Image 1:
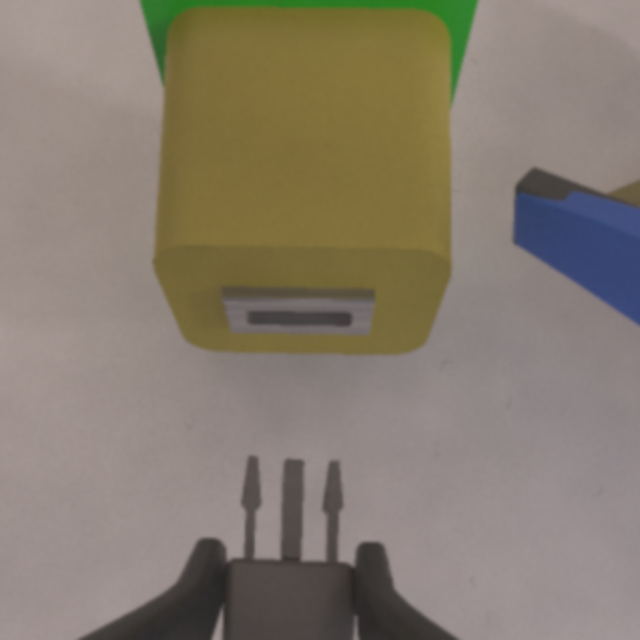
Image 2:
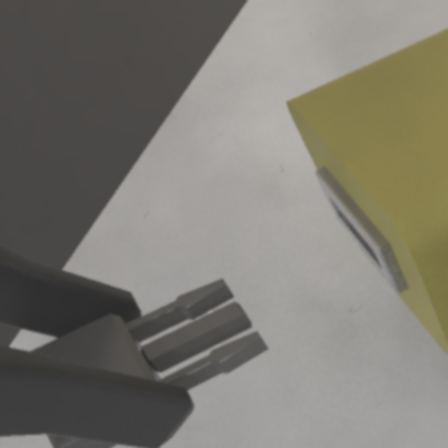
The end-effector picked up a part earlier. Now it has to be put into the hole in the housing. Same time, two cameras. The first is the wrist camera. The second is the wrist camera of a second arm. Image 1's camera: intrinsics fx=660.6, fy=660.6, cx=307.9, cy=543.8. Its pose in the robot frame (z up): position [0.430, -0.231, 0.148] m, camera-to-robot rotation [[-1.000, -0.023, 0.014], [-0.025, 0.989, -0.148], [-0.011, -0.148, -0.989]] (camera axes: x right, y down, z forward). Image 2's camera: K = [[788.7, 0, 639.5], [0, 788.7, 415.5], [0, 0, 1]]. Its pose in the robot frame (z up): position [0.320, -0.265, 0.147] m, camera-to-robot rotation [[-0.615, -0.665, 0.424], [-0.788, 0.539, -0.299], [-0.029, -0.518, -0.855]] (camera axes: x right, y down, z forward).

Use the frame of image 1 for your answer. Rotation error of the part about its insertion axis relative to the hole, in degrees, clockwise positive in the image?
+6
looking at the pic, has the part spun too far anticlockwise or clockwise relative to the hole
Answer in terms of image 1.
clockwise
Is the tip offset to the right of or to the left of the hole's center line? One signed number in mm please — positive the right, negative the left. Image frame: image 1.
-0.2
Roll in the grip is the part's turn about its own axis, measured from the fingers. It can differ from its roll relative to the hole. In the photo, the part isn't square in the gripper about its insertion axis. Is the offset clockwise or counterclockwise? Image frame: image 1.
Clockwise
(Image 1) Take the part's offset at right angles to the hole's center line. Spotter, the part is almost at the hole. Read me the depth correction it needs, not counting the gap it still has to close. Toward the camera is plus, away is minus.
+4.9 mm
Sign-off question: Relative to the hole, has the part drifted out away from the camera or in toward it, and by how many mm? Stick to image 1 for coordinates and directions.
Out away from the camera, 4.9 mm
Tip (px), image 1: [293, 462]
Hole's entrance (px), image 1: [298, 318]
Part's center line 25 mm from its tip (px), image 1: [288, 609]
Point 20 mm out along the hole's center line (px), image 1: [295, 433]
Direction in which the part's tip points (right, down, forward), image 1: [0.03, -0.98, 0.19]
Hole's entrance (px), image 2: [355, 233]
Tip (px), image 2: [245, 313]
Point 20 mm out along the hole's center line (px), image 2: [251, 287]
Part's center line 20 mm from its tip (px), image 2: [132, 369]
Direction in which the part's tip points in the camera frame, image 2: [0.79, -0.51, 0.34]
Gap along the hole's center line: 23.3 mm
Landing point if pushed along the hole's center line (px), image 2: [363, 250]
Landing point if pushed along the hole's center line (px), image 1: [297, 332]
